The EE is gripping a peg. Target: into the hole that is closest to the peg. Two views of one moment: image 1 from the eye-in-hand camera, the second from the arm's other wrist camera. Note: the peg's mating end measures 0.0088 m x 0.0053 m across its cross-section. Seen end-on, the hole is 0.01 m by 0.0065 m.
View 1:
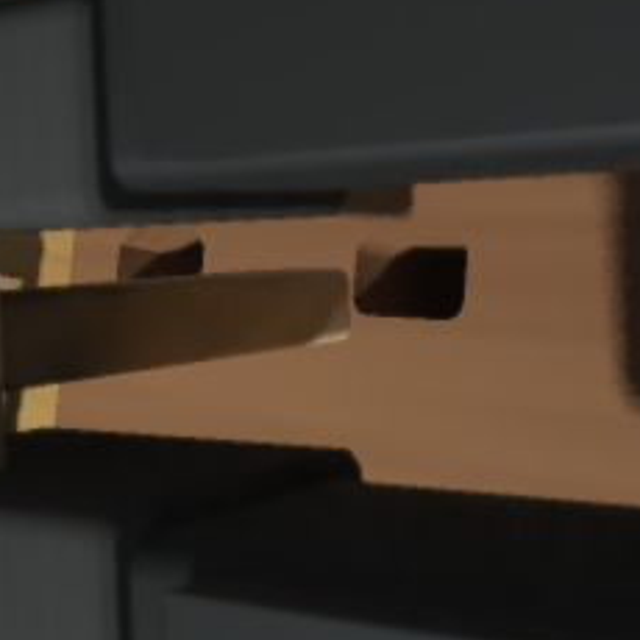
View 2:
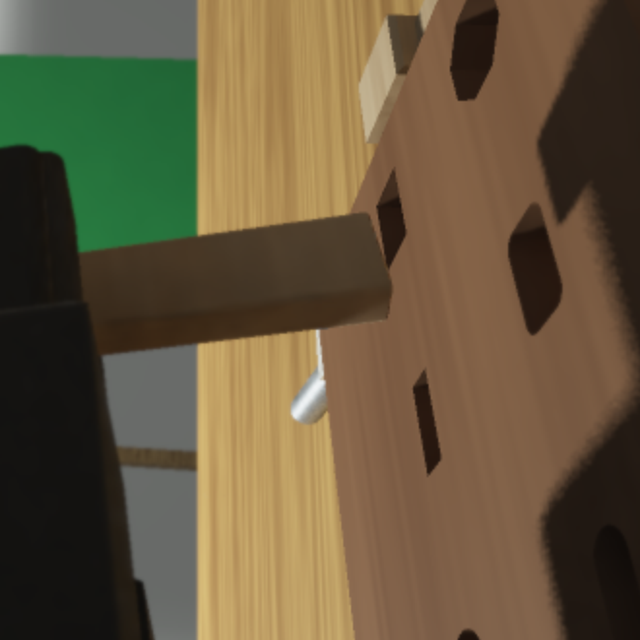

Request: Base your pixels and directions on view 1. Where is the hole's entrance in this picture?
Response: (408, 276)
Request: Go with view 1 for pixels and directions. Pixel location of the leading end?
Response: (297, 304)
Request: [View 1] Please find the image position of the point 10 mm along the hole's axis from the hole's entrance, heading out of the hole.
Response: (332, 260)
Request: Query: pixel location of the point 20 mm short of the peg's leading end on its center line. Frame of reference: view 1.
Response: (136, 322)
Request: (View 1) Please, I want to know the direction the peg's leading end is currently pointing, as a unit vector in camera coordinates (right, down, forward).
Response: [0.69, -0.02, 0.73]
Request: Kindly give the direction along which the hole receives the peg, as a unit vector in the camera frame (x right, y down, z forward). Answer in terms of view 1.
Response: [0.76, 0.15, 0.64]
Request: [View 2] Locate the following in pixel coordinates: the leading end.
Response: (377, 265)
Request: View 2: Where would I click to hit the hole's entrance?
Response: (533, 268)
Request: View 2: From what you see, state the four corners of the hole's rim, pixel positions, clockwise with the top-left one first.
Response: (536, 193), (566, 296), (530, 342), (505, 243)
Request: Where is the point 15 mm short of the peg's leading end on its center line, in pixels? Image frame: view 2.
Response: (198, 289)
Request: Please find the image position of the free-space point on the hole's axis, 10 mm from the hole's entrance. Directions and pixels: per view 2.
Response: (404, 262)
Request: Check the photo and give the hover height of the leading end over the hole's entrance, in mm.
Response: 10.9 mm
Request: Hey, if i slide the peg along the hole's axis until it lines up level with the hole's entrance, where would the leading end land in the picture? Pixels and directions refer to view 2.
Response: (511, 271)
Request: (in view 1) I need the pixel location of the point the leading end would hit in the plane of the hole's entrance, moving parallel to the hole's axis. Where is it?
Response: (381, 318)
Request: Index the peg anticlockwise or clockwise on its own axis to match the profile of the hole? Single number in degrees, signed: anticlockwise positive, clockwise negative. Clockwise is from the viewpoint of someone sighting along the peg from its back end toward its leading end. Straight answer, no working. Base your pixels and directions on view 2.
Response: -3
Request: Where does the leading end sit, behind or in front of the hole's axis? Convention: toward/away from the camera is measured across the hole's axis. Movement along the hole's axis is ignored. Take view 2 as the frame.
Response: behind
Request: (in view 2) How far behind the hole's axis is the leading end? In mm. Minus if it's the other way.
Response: 4.0
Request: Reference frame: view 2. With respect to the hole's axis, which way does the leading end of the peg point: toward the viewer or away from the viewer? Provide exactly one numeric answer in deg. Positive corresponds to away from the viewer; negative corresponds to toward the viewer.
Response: -4
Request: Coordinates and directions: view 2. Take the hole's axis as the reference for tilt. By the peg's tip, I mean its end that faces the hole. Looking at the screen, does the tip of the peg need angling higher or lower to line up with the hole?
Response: Lower
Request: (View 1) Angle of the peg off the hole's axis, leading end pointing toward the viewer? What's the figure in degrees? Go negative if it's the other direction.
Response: -8
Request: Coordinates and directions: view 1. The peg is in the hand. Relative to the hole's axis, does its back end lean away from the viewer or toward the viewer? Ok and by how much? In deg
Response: toward, 8°
